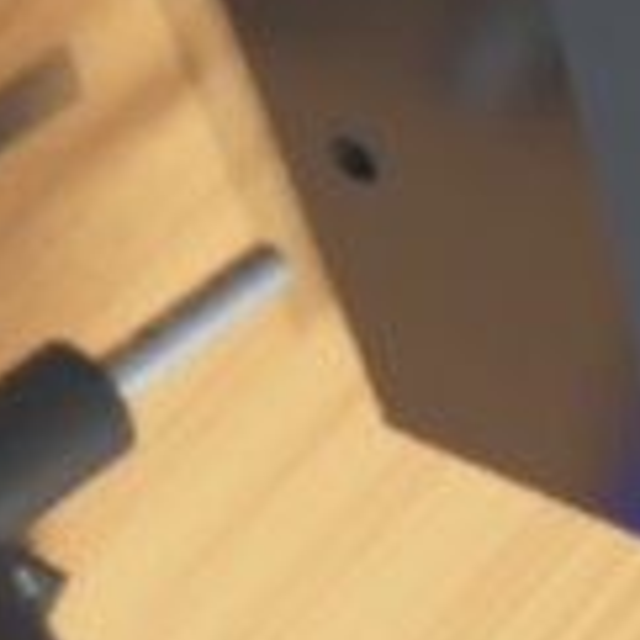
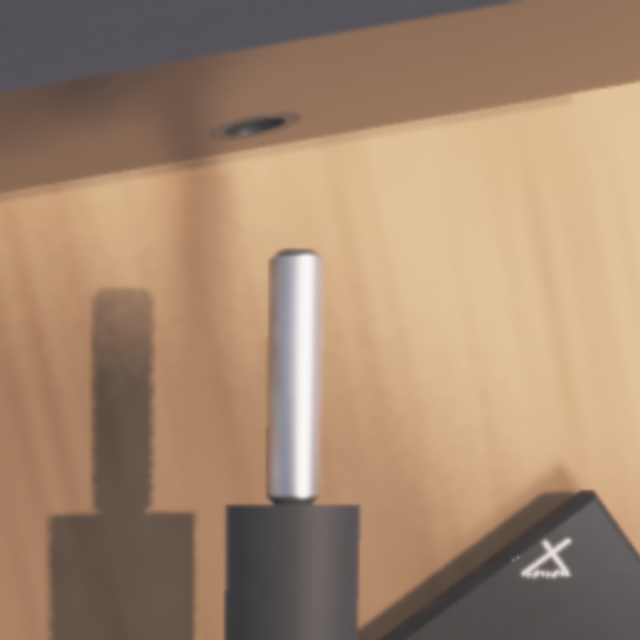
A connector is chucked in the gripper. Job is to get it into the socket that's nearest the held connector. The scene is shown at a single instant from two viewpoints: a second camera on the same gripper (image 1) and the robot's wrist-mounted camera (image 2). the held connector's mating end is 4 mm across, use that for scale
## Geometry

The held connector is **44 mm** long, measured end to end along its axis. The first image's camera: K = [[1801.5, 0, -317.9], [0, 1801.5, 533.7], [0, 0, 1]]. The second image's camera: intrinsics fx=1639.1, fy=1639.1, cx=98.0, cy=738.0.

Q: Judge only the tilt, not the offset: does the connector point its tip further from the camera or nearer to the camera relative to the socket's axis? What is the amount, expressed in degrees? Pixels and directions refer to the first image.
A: Further, 7°

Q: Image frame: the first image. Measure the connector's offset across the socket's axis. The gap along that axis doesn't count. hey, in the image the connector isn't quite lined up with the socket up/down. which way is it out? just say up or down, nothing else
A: down

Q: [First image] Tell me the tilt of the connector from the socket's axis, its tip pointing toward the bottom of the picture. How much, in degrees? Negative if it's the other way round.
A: +7

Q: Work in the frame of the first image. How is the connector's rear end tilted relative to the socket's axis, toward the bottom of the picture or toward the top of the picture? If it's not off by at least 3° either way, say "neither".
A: Up

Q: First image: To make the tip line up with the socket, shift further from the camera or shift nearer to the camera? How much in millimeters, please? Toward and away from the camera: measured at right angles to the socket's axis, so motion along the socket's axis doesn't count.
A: Nearer, 0.9 mm

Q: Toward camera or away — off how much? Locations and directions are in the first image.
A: 0.9 mm away from the camera.
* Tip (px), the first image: (275,259)
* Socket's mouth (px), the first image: (352,158)
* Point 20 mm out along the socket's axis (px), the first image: (159,343)
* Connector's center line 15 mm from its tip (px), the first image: (119,373)
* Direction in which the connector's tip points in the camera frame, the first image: [0.80, -0.57, 0.21]
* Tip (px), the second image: (296,251)
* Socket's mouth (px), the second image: (254,126)
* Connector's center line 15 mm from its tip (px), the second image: (293,463)
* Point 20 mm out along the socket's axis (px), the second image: (296,407)
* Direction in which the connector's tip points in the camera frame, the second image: [0.00, -0.99, -0.14]
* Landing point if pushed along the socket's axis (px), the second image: (277,121)
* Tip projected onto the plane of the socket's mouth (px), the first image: (361,176)
